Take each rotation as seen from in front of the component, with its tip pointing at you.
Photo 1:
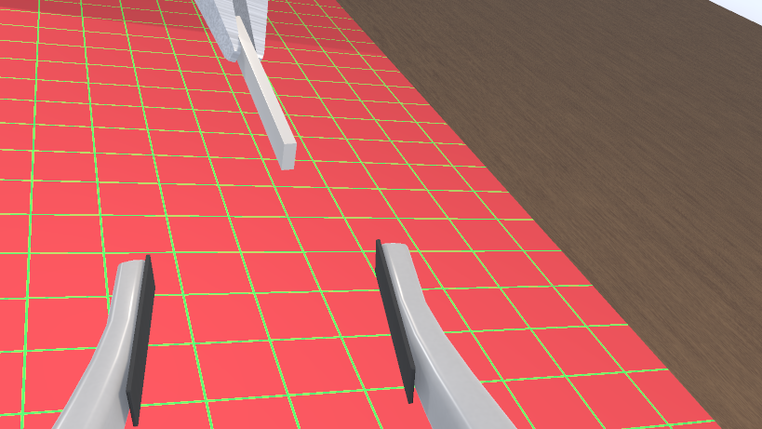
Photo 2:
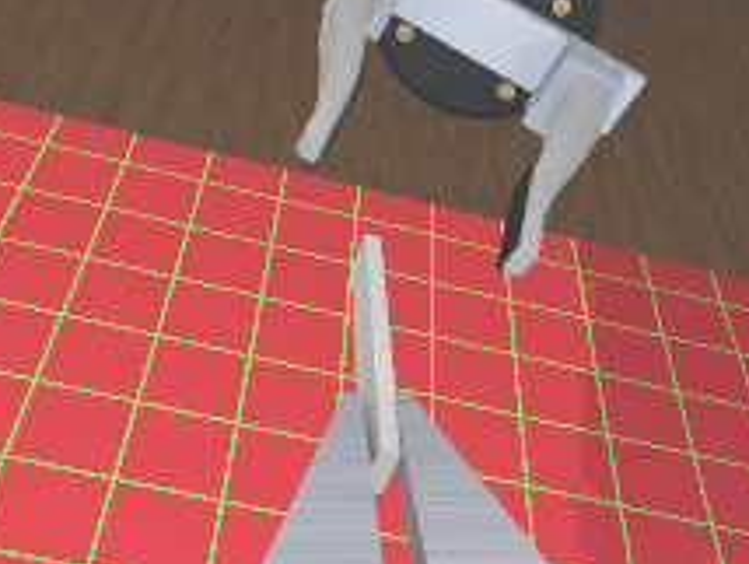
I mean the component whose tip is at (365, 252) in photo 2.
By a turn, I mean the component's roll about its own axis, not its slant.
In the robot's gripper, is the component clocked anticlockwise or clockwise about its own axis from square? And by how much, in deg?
20° anticlockwise
